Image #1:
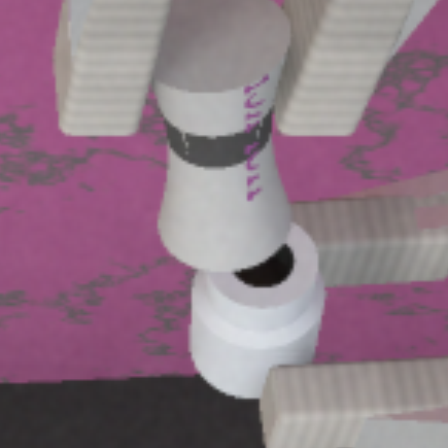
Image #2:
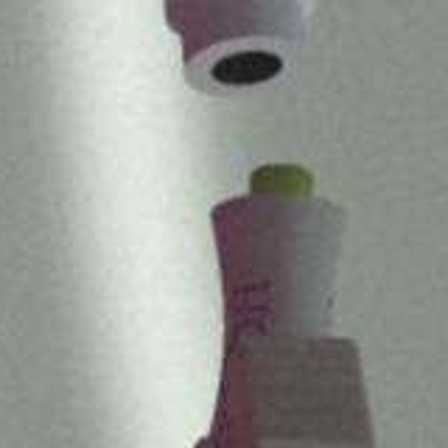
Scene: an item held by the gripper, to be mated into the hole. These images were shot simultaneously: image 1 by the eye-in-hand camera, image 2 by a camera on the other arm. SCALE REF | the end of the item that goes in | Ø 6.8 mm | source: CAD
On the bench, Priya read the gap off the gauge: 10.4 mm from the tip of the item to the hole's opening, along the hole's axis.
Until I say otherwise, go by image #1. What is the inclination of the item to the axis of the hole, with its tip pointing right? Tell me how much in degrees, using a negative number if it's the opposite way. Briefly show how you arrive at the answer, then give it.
Tip at (226, 247)
30 mm back along its center line: (214, 63)
If it were straight, that would be at (238, 90)
The difference has a component of 26.6 px left
At about 10.3 px/mm, that's 26.6 / 10.3 = 2.6 mm
Its rear end leans asin(2.6 / 30) = 5° that way, so its tip points right
Answer: 5
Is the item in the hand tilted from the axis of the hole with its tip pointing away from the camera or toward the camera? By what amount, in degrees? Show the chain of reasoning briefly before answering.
If it were straight, the item would be seen about 31° from end-on
It's seen about 38° from end-on
Its rear end leans 38 - 31 = 7° away from the camera, so its tip points toward the camera
Answer: Toward, 7°
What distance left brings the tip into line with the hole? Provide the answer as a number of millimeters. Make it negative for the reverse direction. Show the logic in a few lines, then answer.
Tip at (226, 247), hole at (261, 260)
Gap along the axis ≈ 10.4 mm
Pushed straight in, it lands at (222, 291)
Its miss has a component of 35.7 px left
Scale that way ≈ 8.41 px/mm
Offset = 35.7 / 8.41 = 4.2 mm
Answer: -4.2
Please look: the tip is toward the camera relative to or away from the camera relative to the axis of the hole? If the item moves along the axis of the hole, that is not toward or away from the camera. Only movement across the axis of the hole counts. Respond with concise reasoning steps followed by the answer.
Image #1: tip at (226, 247), hole at (261, 260)
Image #2: tip at (281, 175), hole at (246, 68)
Let g be the gap along the axis, d the offset away from image #1's camera, and s the offset to the right in image #1
s ≈ -4.2 mm
In image #1 it looks 1.1 mm out along the axis: 0.51 g + 0.86 d + 0.02 s = 1.1
In image #2 it looks 12.0 mm out along the axis: 0.87 g - 0.22 d - 0.43 s = 12.0
Solving: g = 10.5 mm, d = -4.8 mm
Answer: Toward
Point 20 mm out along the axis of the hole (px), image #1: (272, 169)
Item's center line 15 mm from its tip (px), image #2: (277, 306)
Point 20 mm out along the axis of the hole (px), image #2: (267, 238)
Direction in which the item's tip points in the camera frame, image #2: [0.13, -0.92, 0.38]
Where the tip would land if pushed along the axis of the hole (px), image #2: (270, 91)
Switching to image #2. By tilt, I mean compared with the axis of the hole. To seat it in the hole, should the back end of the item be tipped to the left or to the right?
right
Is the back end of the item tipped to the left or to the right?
left
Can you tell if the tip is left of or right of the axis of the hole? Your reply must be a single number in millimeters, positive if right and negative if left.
2.2
